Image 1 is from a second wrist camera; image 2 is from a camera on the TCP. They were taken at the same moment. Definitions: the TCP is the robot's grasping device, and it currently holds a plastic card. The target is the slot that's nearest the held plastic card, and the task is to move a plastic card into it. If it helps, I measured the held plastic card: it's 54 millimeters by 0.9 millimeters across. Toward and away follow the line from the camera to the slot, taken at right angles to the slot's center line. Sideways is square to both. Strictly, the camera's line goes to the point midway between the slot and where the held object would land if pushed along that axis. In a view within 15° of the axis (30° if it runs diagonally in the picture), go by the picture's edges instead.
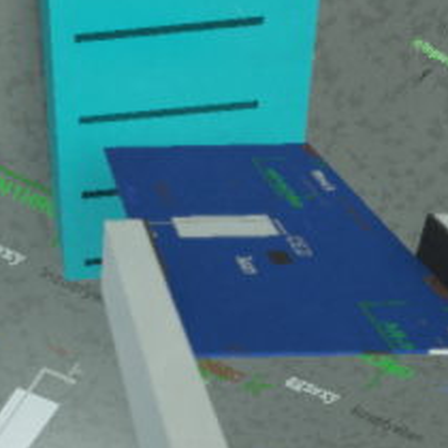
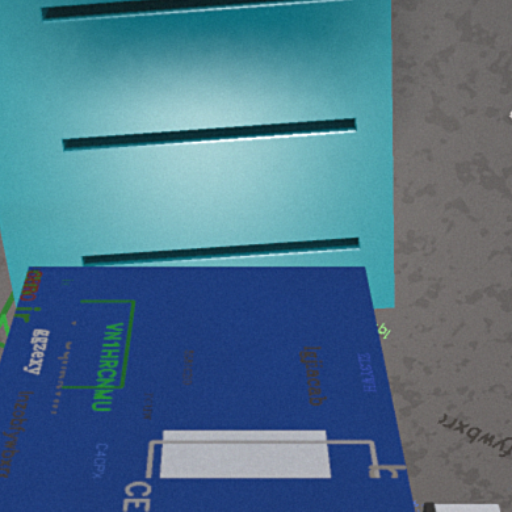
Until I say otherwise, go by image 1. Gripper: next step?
Twist the plastic card 5° counterclockwise, as seen from its back end. Shift the plastic card 4.1 mm left and 3.7 mm away from the camera. Then slide it straight in.
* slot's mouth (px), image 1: (168, 112)
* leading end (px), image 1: (205, 146)
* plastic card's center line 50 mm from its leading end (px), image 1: (267, 243)
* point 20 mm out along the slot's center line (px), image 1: (182, 137)
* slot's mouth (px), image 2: (208, 135)
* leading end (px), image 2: (197, 268)
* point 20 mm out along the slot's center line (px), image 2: (207, 185)
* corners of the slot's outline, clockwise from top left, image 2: (62, 139), (355, 118), (355, 130), (64, 151)
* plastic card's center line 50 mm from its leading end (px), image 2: (185, 495)
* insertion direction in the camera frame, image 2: [0.00, -0.46, 0.89]
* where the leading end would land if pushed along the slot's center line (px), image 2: (202, 160)
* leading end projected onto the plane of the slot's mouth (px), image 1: (174, 96)
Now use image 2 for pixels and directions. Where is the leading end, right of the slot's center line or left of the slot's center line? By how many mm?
left, 1.1 mm
